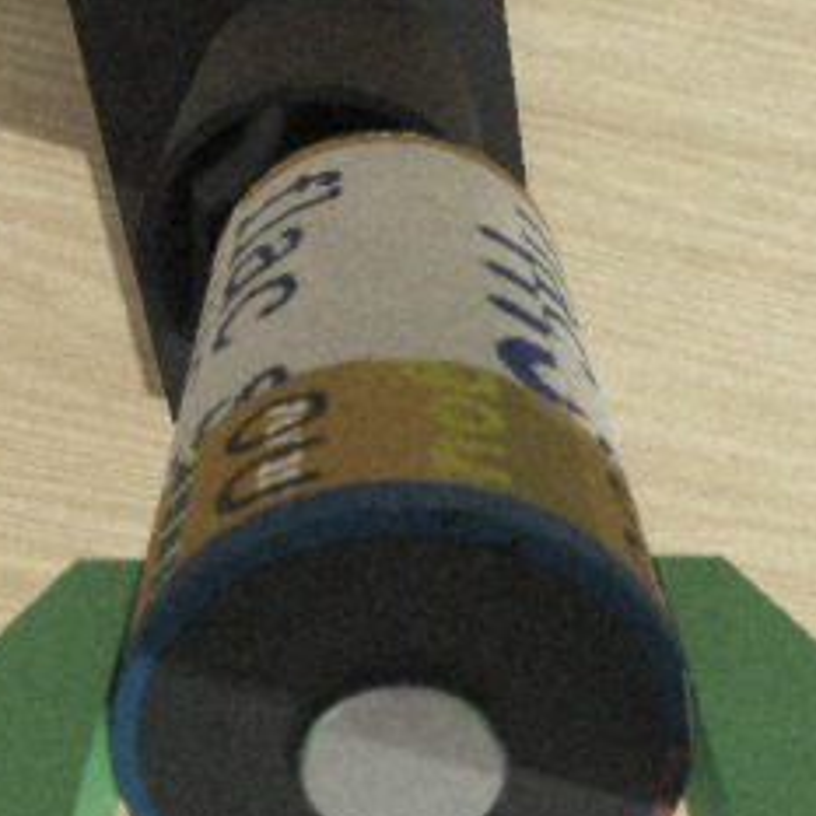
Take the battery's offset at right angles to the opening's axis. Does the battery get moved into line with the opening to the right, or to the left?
left

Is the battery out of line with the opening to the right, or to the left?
right

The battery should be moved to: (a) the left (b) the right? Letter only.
a

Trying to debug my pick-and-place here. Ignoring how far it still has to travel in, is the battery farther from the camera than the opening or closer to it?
Closer

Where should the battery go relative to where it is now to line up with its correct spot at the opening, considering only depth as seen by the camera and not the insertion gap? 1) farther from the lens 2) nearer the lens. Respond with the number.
1
